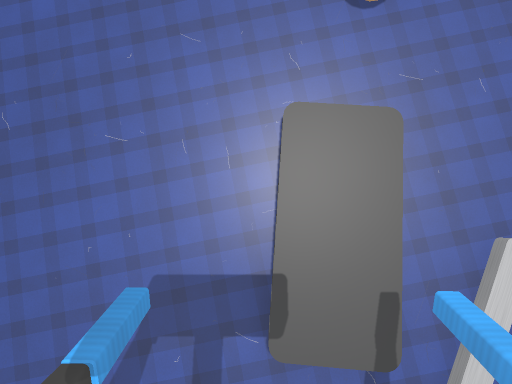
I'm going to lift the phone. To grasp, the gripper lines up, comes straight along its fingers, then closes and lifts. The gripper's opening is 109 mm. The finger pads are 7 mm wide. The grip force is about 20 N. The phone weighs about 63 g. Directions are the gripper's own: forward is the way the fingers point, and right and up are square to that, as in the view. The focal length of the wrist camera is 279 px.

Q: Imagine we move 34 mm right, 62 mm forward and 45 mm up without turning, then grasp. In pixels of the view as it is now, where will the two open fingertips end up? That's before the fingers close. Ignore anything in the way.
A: (246, 165) and (440, 164)

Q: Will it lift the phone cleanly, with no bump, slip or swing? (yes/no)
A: yes
